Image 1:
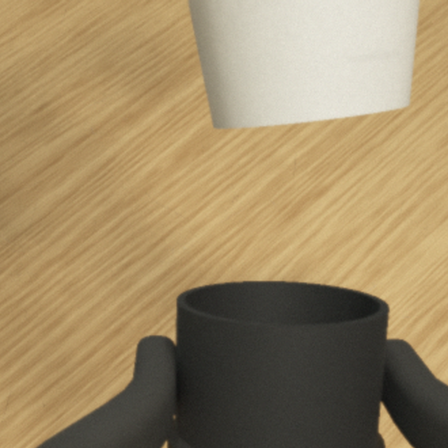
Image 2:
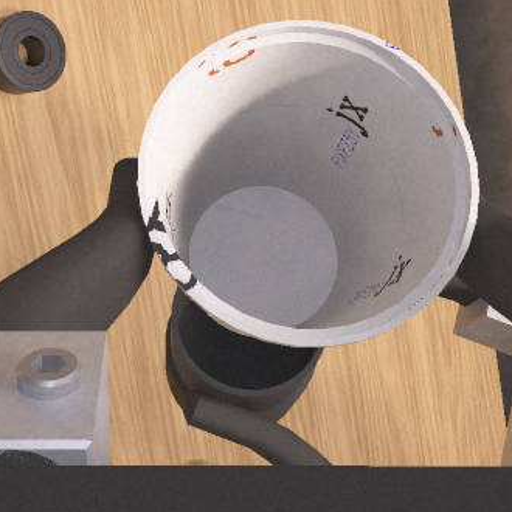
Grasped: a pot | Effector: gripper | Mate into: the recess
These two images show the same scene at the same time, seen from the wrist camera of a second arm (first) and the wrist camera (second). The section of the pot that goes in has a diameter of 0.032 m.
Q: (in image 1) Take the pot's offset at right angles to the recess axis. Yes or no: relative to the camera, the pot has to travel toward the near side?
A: Yes
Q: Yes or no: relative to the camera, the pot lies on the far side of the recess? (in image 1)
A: Yes
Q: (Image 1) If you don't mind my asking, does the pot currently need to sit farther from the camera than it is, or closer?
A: closer
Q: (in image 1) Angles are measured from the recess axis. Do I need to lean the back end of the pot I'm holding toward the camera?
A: No.
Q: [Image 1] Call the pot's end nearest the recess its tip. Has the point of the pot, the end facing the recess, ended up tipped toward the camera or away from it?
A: Away from it
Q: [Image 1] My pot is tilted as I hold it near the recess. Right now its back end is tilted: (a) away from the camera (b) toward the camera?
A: b
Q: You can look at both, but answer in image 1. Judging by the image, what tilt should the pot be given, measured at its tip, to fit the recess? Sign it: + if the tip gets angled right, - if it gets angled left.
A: -7°
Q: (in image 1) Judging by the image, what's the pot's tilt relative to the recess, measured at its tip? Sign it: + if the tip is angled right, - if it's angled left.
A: 7°
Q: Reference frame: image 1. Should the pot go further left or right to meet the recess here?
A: left
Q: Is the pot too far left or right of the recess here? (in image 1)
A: right
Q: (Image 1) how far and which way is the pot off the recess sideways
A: 3.1 mm right
